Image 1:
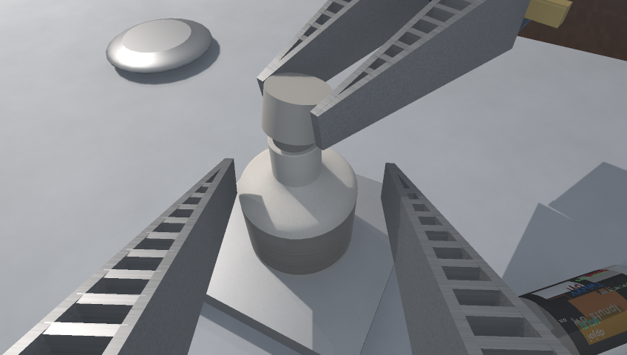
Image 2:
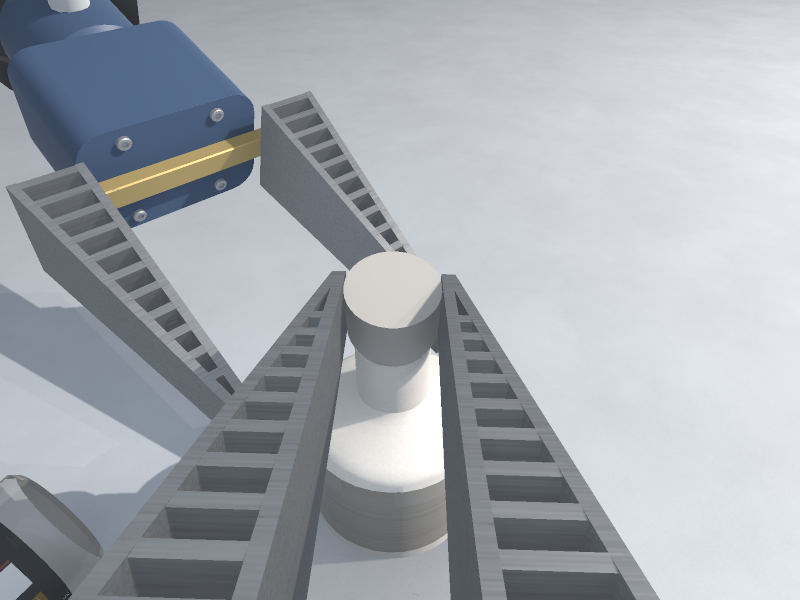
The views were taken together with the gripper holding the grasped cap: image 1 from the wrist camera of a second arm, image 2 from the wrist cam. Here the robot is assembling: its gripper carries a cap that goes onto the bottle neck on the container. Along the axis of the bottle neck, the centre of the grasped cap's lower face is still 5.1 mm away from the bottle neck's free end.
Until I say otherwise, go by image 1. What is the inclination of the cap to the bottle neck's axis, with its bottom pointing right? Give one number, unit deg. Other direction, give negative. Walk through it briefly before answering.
Bottom at (293, 127)
10 mm back along its center line: (296, 104)
If it were straight, that would be at (292, 106)
The difference has a component of 4.6 px right
At about 2.72 px/mm, that's 4.6 / 2.72 = 1.7 mm
Its rear end leans asin(1.7 / 10) = 10° that way, so its bottom points left
So: -10

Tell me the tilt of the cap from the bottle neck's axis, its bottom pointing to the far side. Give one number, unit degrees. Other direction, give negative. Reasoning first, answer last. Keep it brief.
If it were straight, the cap would be seen about 49° from end-on
It's seen about 58° from end-on
Its rear end leans 58 - 49 = 9° to the far side, so its bottom points to the near side
So: -9
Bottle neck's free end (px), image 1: (294, 136)
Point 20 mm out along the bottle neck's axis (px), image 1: (291, 95)
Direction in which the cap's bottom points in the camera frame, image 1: [-0.14, 0.76, 0.63]
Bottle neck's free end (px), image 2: (392, 339)
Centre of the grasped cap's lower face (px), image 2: (392, 325)
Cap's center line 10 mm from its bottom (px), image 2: (392, 303)
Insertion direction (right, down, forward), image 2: [-0.01, 0.78, 0.63]
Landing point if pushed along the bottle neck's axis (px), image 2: (392, 339)
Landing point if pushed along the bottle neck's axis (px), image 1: (294, 137)

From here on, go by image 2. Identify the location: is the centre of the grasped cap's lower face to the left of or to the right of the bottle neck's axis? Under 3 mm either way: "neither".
neither

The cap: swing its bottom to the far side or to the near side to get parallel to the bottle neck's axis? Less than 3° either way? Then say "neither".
Near side

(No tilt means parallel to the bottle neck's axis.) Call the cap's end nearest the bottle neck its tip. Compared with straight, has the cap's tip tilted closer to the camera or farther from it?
Farther from the camera.
